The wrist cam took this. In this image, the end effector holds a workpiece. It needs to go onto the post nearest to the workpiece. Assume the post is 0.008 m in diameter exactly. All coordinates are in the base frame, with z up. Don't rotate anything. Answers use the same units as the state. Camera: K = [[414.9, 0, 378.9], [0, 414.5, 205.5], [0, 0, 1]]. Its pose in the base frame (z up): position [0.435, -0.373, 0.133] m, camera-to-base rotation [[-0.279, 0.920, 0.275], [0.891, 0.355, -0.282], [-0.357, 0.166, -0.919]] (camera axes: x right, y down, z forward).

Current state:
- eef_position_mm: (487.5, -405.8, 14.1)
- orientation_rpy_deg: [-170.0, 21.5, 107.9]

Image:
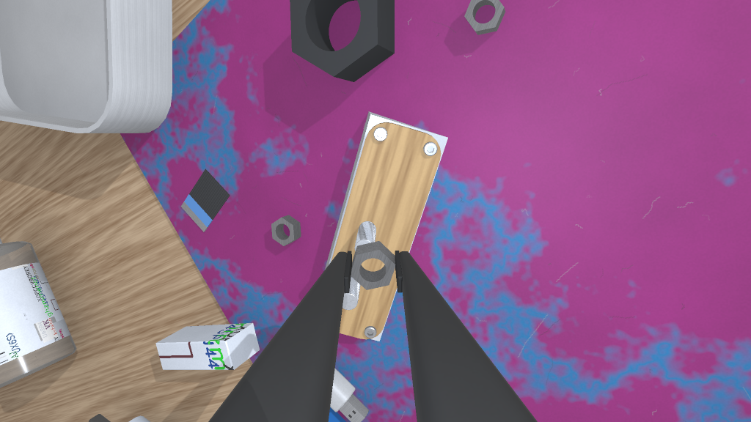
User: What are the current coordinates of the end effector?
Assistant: (487.5, -405.8, 14.1)
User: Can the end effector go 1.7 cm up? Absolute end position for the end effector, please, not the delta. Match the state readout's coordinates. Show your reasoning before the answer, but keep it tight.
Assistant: Now at (487.5, -405.8, 14.1)
Move by (0.0, 0.0, 17.0)
x: 487.5 + 0.0 = 487.5
y: -405.8 + 0.0 = -405.8
z: 14.1 + 17.0 = 31.1
Answer: (487.5, -405.8, 31.1)
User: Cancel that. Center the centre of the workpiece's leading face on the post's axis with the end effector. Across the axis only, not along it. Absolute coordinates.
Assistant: (495.3, -408.0, 14.9)
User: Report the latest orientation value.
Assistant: [-170.0, 21.5, 107.9]
